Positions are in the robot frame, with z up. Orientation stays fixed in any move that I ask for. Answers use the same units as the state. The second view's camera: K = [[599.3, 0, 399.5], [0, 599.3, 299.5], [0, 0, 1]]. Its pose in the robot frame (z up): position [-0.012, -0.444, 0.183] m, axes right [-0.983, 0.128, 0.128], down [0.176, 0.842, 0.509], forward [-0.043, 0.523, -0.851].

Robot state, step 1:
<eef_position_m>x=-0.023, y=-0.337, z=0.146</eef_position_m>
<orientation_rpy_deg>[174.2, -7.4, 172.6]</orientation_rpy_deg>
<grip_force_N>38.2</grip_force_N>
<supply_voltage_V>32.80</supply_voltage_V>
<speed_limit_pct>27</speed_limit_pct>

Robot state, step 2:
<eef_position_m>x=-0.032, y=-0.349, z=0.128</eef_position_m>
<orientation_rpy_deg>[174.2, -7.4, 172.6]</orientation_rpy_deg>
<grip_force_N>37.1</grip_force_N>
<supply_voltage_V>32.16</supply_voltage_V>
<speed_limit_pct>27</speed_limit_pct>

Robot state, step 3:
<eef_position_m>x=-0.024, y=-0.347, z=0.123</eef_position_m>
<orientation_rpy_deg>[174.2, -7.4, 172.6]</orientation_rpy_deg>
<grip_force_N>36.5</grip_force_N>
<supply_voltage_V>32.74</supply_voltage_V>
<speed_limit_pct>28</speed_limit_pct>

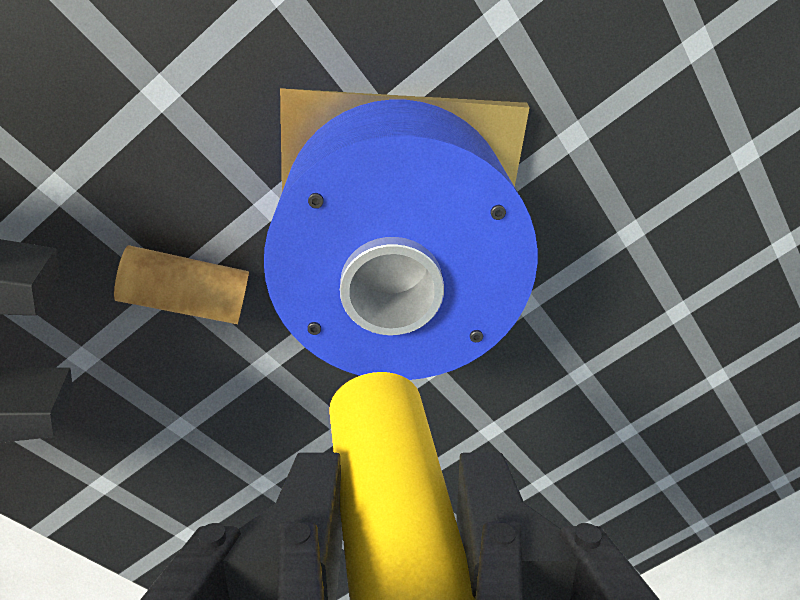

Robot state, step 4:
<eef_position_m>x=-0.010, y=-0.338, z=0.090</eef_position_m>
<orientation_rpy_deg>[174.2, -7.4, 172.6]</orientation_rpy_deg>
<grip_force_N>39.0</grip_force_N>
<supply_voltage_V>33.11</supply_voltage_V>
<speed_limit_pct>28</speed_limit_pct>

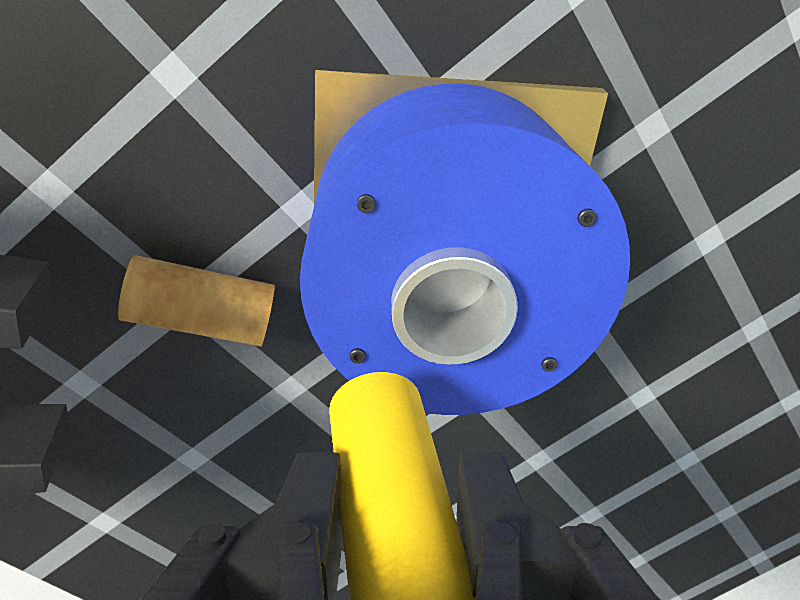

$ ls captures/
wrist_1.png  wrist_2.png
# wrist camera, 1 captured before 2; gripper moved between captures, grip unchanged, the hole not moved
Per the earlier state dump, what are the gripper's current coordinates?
x=-0.010, y=-0.338, z=0.090
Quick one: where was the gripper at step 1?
x=-0.023, y=-0.337, z=0.146
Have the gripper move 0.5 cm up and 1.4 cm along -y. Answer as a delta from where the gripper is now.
x=0.000, y=-0.014, z=0.005
